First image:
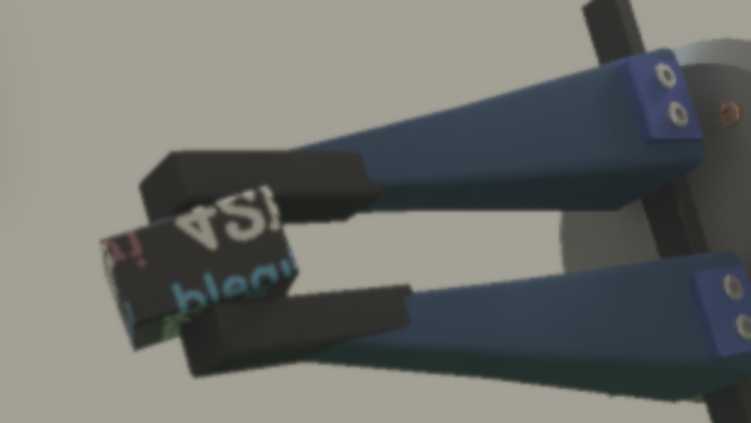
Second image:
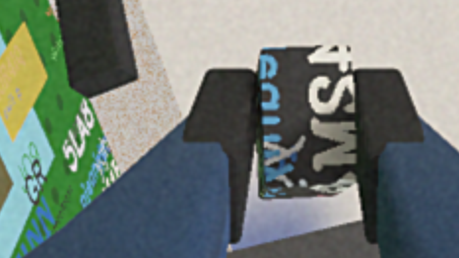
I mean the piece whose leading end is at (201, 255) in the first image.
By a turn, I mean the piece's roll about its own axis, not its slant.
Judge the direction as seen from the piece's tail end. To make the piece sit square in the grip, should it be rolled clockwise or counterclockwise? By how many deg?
Counterclockwise, 5.1 deg
